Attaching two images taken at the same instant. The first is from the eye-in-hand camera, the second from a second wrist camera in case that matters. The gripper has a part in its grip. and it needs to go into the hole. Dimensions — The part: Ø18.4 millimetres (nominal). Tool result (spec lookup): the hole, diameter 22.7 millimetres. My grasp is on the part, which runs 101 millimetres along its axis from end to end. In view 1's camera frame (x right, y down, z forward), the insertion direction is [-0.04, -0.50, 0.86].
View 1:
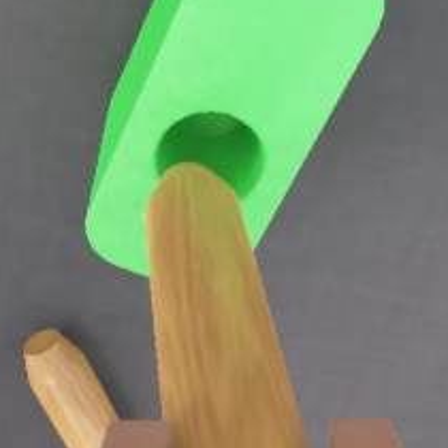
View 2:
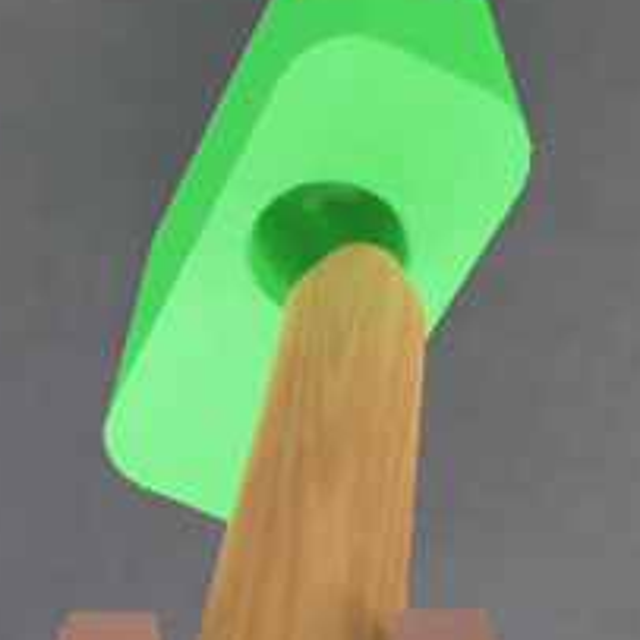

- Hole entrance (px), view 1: (209,162)
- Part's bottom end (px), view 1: (187,188)
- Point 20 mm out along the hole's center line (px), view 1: (211,211)
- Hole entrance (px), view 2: (327,255)
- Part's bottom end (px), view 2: (361,281)
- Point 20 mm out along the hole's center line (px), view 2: (326,328)
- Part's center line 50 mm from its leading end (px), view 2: (322,512)
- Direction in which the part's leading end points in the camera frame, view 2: [0.15, -0.50, 0.85]
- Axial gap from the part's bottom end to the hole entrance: 9 mm
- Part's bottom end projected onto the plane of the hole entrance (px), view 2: (360,250)
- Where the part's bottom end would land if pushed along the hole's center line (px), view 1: (188,167)
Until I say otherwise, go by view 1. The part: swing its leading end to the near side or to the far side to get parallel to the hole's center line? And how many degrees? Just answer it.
0 degrees
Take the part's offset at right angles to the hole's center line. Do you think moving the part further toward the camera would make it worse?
No
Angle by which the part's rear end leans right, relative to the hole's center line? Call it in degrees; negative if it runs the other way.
5
